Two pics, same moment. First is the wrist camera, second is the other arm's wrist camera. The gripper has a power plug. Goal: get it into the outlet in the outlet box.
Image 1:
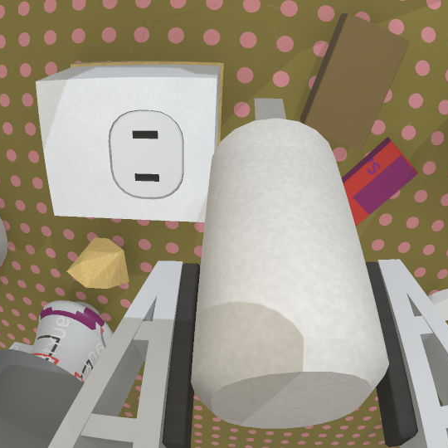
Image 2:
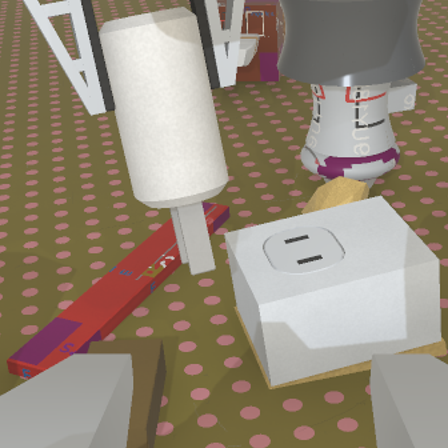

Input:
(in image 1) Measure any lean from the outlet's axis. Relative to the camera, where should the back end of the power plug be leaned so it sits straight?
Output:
Toward the camera

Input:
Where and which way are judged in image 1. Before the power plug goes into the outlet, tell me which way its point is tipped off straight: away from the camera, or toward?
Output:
Toward

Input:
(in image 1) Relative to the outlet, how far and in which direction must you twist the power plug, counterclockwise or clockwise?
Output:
Twist it 4° clockwise.

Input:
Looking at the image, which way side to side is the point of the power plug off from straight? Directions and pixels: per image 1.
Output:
Left

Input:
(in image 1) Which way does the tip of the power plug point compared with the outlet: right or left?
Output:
Left

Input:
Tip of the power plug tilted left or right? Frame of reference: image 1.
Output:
Left

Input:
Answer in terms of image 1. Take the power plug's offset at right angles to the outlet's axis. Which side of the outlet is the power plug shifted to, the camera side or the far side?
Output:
The camera side, 20 mm.

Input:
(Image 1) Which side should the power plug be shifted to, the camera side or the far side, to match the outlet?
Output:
The far side, 20 mm.

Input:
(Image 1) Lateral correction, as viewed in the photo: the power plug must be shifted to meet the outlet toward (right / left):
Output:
Left

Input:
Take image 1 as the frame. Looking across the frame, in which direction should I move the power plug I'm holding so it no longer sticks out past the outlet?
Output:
To the left.

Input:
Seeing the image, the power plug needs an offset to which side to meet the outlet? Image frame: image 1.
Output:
The left
